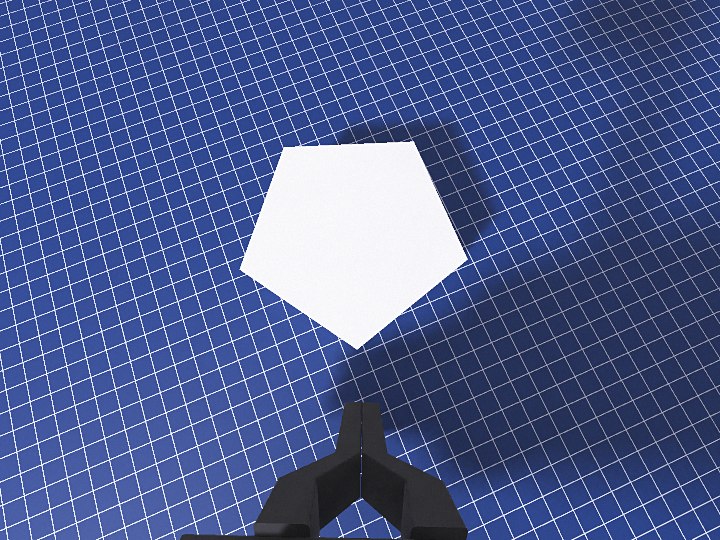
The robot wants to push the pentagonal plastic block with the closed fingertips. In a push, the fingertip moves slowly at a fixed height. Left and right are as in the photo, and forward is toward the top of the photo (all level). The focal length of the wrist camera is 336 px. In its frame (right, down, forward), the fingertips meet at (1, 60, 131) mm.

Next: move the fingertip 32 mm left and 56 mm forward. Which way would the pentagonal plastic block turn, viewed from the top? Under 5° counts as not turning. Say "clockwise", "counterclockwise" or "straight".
clockwise
